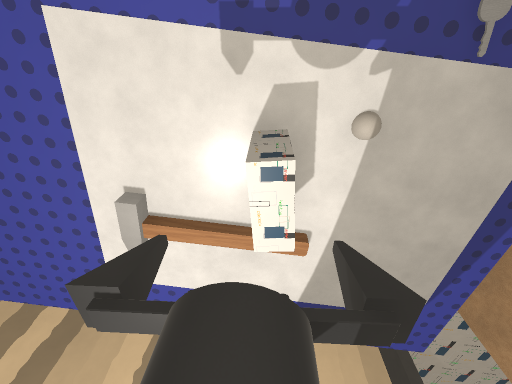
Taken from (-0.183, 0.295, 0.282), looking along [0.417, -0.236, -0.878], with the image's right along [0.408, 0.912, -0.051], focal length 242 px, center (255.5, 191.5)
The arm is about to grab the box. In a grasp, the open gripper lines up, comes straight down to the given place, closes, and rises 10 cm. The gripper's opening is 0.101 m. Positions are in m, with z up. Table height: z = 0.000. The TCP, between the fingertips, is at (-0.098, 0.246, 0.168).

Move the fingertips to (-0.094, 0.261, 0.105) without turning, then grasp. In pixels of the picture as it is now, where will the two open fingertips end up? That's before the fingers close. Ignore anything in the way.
(212, 188) and (335, 191)

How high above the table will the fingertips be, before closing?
0.105 m

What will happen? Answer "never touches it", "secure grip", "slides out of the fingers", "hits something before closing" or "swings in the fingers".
never touches it

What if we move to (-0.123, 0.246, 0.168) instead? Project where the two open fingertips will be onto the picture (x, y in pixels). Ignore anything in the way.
(143, 206) and (321, 211)

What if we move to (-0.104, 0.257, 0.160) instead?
(181, 220) and (345, 225)

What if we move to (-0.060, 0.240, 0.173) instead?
(189, 287) and (342, 294)

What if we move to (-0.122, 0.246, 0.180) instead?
(133, 221) and (326, 227)
